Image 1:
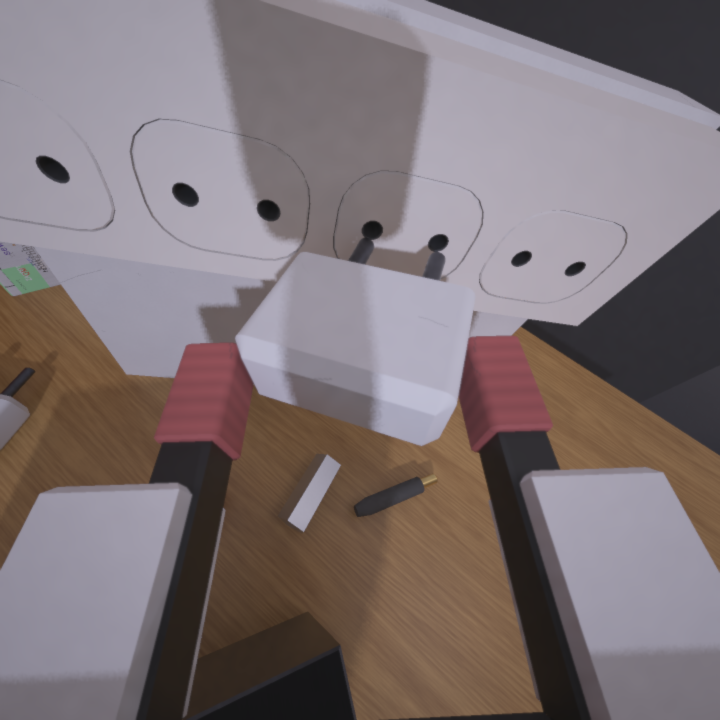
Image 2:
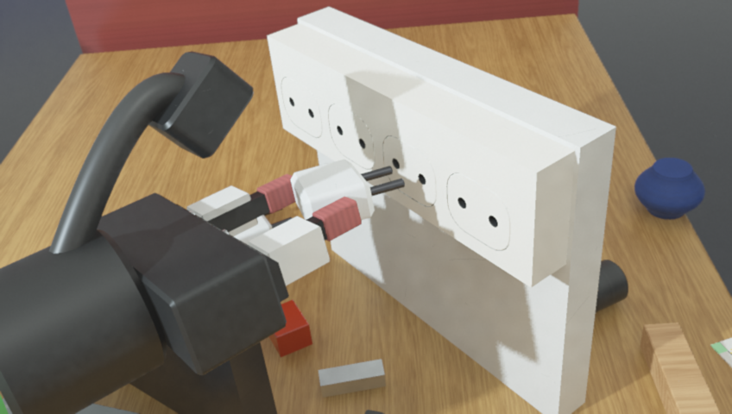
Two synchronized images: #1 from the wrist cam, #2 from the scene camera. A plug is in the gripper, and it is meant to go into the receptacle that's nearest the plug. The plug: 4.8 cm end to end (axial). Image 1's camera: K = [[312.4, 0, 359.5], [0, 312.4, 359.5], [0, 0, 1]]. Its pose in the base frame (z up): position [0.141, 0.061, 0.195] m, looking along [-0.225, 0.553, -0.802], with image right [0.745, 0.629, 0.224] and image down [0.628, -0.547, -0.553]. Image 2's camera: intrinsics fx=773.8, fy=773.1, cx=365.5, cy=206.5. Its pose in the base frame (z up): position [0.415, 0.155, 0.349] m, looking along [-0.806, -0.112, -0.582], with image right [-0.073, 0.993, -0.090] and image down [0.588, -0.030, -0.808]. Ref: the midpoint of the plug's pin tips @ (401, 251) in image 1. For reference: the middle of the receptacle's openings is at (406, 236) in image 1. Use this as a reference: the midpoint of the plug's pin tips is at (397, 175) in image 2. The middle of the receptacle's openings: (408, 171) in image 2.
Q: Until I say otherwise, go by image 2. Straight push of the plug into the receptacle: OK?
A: No. Swing the plug's rear end 11° toward the bottom of the picture and 18° nearer to the camera, pivoting on its tip. Roll it 13° clockwise, as seen from its rear end. Move the plug 0.5 mm toward the bottom of the picture and 1.7 mm nearer to the camera. Then guide it straight in.
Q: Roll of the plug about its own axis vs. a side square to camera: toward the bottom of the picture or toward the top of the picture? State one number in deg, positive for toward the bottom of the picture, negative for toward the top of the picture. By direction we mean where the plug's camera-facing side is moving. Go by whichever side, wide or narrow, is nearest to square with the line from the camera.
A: 23
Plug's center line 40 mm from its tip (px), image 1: (349, 368)
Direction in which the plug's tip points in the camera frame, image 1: [0.32, -0.76, 0.57]
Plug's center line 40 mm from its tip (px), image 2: (316, 198)
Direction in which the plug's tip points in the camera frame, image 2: [0.95, -0.27, 0.17]
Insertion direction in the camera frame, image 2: [0.79, -0.42, 0.46]
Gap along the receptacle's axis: 5.6 mm
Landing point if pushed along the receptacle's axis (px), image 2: (406, 171)
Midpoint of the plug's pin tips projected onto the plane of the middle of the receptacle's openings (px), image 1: (399, 238)
